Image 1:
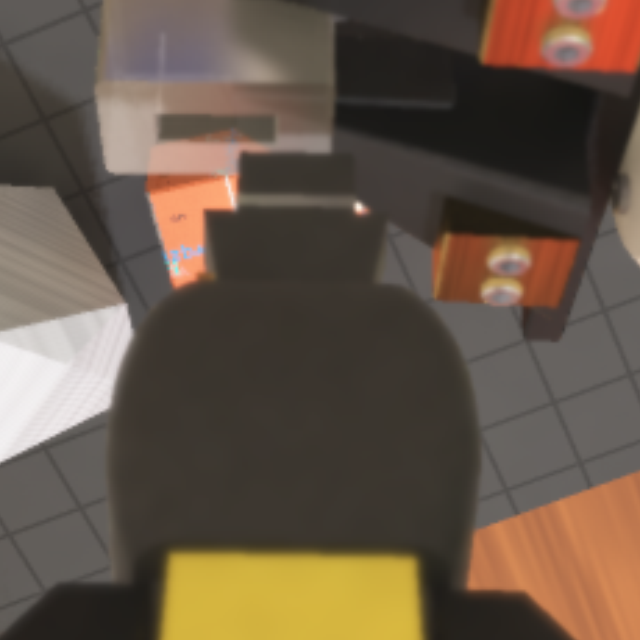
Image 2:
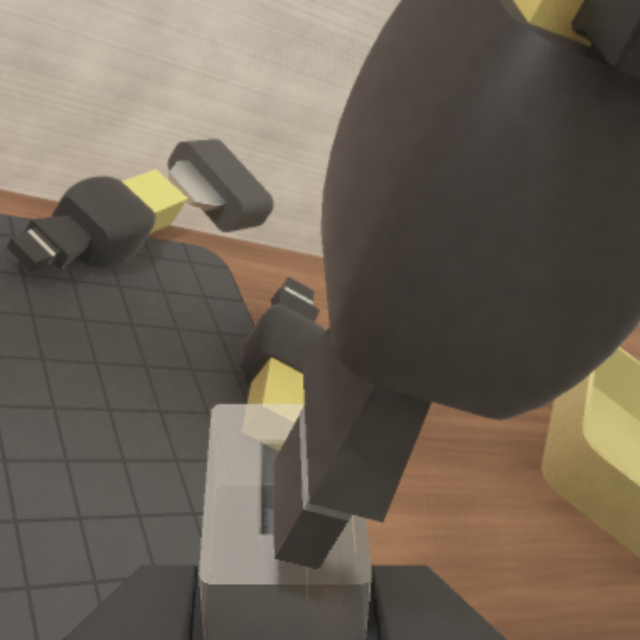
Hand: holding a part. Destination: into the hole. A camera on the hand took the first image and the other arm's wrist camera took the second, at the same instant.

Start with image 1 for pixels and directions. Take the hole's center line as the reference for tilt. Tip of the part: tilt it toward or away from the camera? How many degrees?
Toward, 21°
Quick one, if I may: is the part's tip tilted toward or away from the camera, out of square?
Away
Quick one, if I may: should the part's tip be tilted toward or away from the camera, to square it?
Toward
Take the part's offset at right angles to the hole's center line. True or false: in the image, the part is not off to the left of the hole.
True
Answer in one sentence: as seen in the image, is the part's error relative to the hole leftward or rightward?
Its error is rightward.
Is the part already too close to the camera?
Yes
